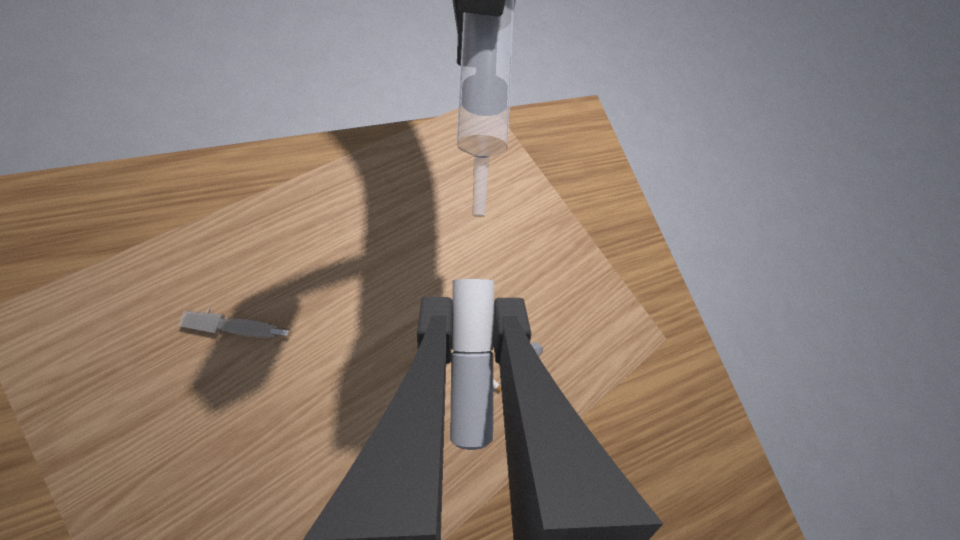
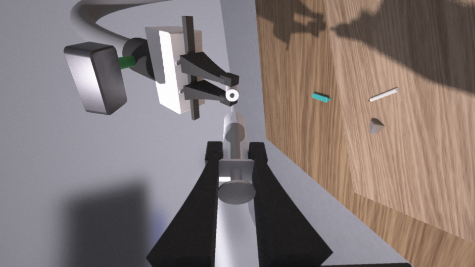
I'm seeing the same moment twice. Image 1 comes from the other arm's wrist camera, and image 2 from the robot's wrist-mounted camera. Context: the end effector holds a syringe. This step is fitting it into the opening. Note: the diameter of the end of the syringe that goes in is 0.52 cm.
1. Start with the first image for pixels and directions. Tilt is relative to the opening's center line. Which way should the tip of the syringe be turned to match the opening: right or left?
Right
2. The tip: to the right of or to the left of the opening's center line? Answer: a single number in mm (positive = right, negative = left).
1.5
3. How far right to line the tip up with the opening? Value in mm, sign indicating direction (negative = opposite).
-1.5
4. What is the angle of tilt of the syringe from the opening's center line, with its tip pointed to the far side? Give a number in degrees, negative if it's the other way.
1.1
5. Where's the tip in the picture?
(478, 215)
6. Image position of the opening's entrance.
(473, 280)
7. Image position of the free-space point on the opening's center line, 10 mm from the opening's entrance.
(473, 249)
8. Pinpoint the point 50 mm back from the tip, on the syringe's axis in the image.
(485, 69)
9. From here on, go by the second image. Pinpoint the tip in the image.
(233, 106)
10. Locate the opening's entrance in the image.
(232, 95)
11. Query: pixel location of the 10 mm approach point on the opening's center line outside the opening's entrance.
(232, 99)
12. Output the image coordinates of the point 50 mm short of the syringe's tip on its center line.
(235, 141)
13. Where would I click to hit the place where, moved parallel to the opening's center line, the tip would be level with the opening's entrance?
(233, 97)
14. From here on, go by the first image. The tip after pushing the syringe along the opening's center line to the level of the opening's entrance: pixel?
(478, 280)
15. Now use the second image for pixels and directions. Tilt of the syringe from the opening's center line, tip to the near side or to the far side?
Near side
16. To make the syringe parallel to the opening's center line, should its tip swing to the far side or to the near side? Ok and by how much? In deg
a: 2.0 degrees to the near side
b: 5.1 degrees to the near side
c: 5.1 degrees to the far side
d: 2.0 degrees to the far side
d
